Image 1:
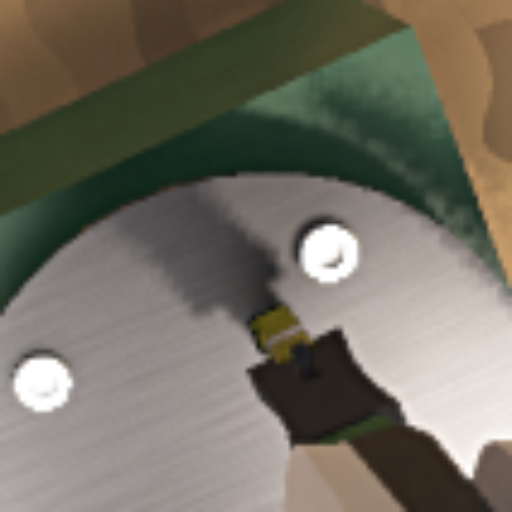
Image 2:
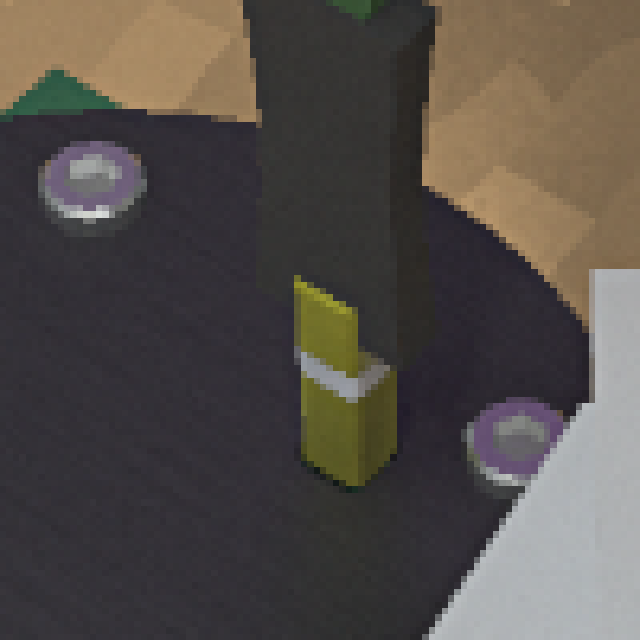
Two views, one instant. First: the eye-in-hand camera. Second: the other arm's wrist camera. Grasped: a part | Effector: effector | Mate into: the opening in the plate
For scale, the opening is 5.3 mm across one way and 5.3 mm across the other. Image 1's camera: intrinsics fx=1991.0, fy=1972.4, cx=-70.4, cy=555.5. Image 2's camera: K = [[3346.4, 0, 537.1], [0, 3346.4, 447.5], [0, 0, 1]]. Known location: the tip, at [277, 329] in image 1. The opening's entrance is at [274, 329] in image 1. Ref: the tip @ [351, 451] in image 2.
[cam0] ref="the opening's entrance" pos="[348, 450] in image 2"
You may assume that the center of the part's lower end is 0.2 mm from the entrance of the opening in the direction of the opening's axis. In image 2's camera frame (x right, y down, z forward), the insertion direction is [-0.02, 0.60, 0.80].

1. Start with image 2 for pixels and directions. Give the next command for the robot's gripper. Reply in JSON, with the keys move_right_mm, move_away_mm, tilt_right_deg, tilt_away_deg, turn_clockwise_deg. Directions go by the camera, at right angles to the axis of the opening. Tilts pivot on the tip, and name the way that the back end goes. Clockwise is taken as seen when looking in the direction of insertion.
{"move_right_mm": -0.2, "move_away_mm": 0.2, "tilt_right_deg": 0, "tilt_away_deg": 0, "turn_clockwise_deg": 1}
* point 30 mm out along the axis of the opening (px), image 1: [326, 408]
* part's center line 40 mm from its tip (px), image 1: [350, 439]
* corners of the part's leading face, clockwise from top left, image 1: [250, 320], [288, 302], [303, 338], [266, 356]
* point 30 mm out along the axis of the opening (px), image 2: [337, 118]
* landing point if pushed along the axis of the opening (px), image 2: [351, 452]
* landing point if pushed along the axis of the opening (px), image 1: [276, 329]
